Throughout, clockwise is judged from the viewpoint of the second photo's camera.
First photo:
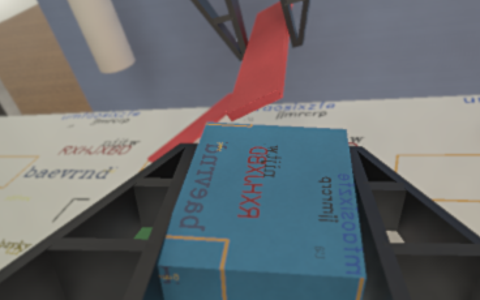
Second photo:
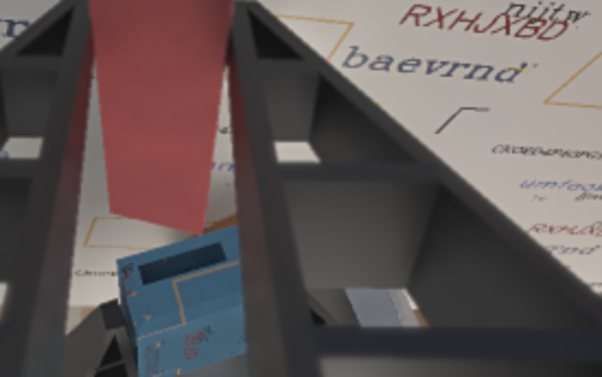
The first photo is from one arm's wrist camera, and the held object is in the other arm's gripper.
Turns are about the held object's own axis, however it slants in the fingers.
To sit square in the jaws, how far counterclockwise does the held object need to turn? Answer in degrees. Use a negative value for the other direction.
14
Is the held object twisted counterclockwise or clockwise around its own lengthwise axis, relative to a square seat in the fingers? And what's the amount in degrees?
Clockwise, 14°
